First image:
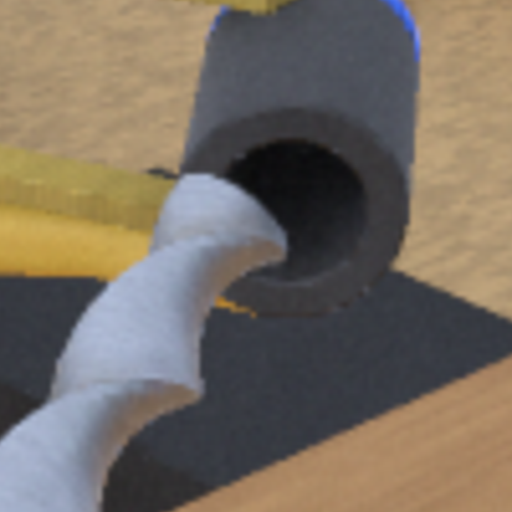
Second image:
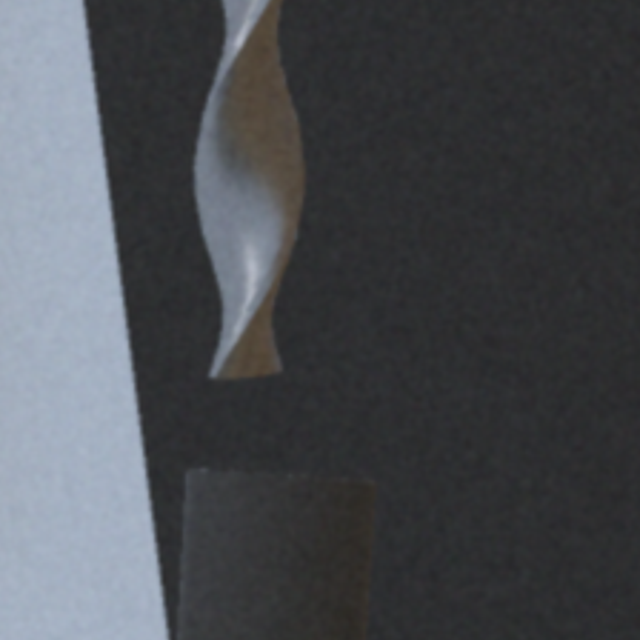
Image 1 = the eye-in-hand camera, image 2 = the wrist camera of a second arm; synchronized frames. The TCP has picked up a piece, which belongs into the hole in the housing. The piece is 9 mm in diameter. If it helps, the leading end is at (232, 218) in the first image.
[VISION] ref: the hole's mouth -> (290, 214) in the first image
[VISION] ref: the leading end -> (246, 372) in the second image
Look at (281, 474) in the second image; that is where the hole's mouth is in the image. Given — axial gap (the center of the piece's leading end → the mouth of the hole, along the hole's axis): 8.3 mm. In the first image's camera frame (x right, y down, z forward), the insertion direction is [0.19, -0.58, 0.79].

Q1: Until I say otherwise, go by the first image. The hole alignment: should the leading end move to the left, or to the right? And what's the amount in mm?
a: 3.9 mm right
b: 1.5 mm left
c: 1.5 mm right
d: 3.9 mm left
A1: a
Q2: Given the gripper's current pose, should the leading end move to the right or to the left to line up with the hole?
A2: Right
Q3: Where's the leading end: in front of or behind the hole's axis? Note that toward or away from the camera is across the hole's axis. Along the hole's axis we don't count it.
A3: In front
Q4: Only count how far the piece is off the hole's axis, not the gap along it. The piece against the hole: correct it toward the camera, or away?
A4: away
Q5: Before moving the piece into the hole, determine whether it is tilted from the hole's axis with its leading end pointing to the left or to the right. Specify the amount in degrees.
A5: 10 degrees right
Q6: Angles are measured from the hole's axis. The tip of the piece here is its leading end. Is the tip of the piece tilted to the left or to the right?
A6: The tip is tilted to the right.
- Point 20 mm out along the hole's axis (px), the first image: (272, 341)
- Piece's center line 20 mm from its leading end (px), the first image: (154, 337)
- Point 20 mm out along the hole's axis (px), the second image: (295, 239)
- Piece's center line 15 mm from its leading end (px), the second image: (249, 188)
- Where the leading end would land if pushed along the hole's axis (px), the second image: (240, 471)
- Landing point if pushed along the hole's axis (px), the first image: (241, 168)
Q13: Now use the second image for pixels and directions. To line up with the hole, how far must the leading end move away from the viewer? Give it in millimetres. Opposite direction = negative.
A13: 3.4
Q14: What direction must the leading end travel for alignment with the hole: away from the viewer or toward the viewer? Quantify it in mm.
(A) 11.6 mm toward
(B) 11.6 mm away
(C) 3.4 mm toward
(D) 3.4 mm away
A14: D
